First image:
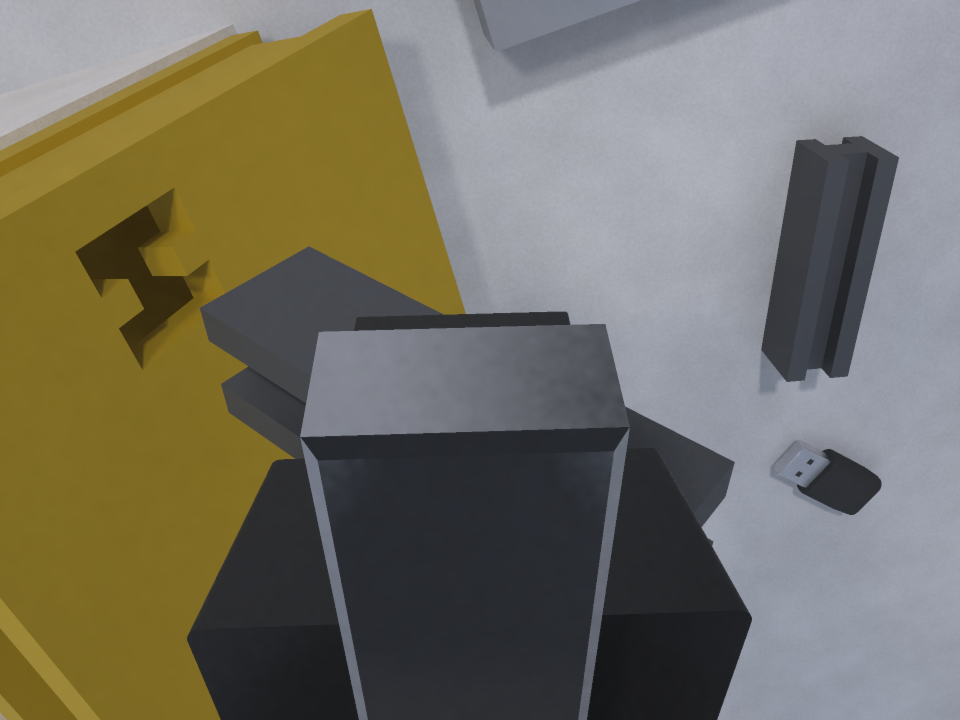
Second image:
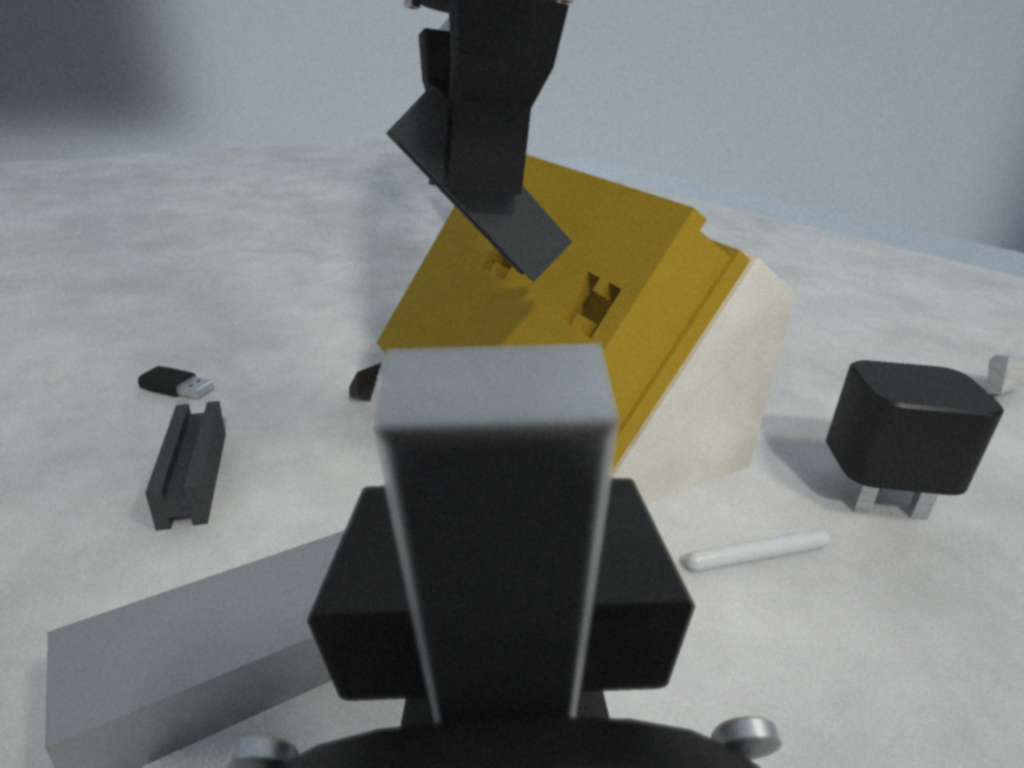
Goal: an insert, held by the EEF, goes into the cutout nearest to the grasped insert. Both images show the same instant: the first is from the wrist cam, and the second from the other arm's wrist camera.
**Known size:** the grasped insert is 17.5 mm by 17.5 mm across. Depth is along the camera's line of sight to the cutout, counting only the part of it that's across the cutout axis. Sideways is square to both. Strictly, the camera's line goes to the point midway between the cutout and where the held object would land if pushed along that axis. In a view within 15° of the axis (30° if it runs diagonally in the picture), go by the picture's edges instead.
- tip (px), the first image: (268, 329)
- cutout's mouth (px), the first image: (158, 277)
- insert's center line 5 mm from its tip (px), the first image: (293, 344)
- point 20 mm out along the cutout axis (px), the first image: (258, 278)
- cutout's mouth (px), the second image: (589, 304)
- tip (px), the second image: (544, 258)
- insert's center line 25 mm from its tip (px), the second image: (493, 202)
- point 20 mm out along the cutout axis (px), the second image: (551, 280)
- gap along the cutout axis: 23.4 mm
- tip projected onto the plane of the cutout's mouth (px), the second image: (588, 287)
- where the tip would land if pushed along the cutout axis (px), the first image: (150, 324)

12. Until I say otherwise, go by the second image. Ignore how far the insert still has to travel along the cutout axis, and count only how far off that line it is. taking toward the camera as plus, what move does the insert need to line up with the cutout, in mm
+5.1 mm

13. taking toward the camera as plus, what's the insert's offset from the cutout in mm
-5.1 mm

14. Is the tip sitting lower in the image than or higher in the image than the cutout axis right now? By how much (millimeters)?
4.9 mm higher

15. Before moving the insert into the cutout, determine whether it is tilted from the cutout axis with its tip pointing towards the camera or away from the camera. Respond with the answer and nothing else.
towards

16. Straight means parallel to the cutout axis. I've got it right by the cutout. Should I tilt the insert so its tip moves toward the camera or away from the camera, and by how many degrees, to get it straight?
Tip away from the camera, 16°

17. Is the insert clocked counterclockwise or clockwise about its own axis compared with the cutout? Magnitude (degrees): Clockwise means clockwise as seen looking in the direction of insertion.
1° clockwise

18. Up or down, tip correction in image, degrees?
Up 14°

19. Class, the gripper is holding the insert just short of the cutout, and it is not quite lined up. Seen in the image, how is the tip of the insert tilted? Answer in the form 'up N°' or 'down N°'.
down 14°
